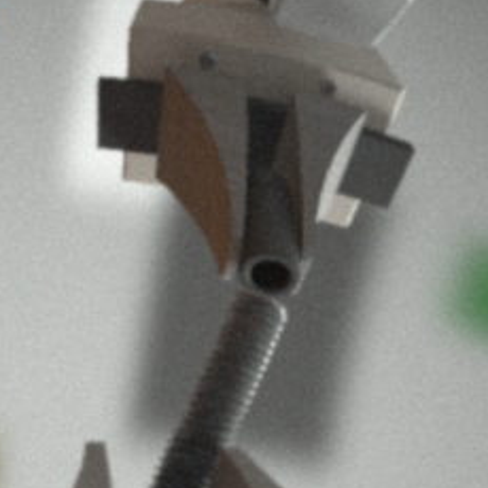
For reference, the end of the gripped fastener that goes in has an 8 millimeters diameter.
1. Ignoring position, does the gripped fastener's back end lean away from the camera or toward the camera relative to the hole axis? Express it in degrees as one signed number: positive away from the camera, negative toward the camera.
16
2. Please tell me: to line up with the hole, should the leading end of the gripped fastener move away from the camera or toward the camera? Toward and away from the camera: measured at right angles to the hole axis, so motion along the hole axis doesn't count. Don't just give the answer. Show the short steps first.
Leading end at x=260, y=305, hole at x=269, y=276
Gap along the axis ≈ 31.6 mm
Pushed straight in, it lands at x=254, y=180
Its miss has a component of 96.3 px toward the camera
Scale that way ≈ 4.0 px/mm
Offset = 96.3 / 4.0 = 24.1 mm
=> Away
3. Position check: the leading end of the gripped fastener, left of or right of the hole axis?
Left
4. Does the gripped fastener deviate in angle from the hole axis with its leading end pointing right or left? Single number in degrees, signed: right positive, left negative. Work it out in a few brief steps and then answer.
Leading end at x=260, y=305
20 mm back along its center line: x=203, y=434
If it were straight, that would be at x=259, y=430
The difference has a component of 58.9 px left
At about 8.05 px/mm, that's 58.9 / 8.05 = 7.3 mm
Its back end leans asin(7.3 / 20) = 21° that way, so its leading end points right
=> 21
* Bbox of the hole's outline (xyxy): [249, 261, 289, 291]
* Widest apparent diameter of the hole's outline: 41 px
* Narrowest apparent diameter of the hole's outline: 29 px
